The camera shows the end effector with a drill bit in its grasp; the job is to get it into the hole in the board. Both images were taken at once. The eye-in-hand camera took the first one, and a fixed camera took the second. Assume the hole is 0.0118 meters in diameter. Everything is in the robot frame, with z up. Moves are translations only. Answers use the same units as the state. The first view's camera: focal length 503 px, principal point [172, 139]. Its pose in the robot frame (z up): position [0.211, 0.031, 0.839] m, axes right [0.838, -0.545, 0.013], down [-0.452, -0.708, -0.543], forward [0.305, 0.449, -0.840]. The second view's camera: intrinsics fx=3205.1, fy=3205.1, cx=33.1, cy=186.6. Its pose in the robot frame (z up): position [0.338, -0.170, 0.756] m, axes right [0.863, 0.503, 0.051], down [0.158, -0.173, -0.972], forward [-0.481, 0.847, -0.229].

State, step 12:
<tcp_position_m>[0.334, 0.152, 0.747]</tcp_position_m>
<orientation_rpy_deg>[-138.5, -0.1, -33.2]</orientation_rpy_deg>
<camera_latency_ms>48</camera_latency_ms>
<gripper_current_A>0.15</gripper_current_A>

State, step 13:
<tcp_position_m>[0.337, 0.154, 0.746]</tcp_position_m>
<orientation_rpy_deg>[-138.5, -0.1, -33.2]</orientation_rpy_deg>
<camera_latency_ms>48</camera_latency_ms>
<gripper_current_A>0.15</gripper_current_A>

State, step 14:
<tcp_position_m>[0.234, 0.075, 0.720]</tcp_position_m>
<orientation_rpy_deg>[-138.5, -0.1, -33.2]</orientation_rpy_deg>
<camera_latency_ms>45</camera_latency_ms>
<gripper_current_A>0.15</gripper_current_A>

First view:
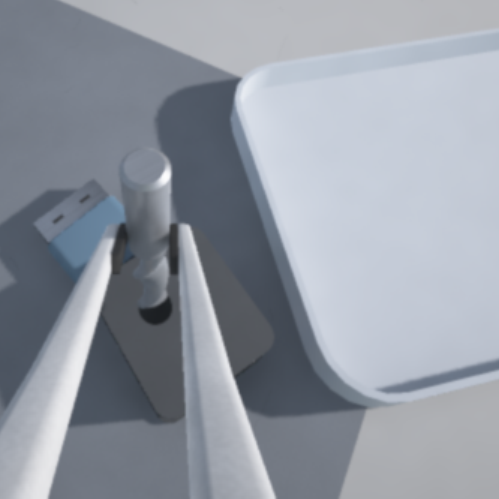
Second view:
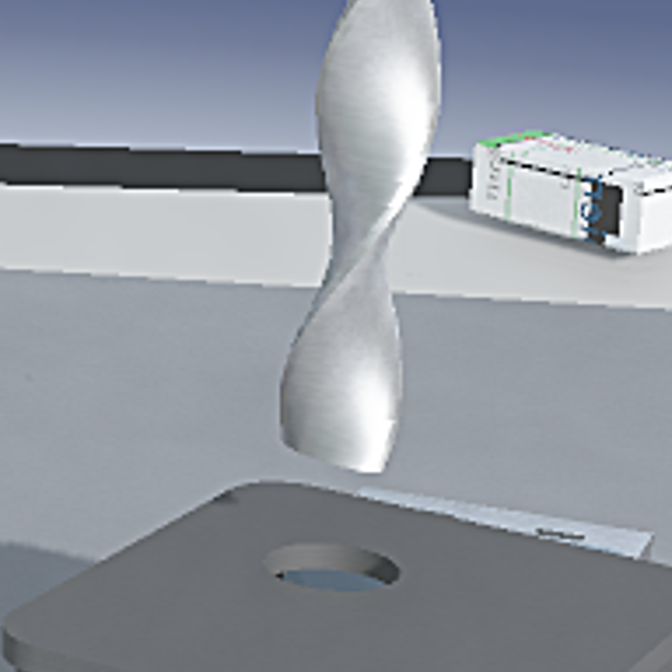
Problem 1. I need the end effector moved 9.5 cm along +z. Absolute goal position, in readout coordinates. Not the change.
[0.234, 0.075, 0.815]
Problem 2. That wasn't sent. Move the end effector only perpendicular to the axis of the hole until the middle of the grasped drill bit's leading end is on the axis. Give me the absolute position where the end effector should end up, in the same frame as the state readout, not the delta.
[0.235, 0.075, 0.720]
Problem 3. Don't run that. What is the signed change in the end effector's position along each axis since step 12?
[-0.100, -0.077, -0.027]
